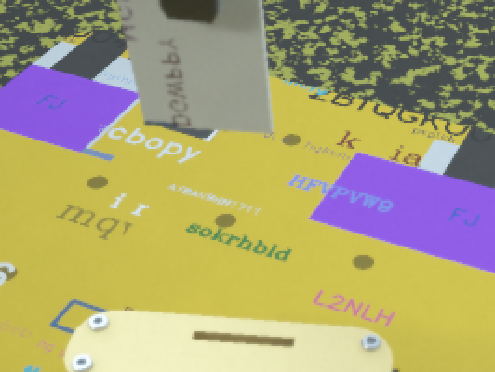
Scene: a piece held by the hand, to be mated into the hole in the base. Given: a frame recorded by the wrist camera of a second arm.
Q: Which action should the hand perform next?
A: It's lined up and straight, so guide it straight in.
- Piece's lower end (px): (209, 127)
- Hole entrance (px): (243, 338)
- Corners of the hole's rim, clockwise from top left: (193, 330), (295, 338), (293, 347), (191, 339)
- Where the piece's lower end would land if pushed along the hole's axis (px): (243, 338)
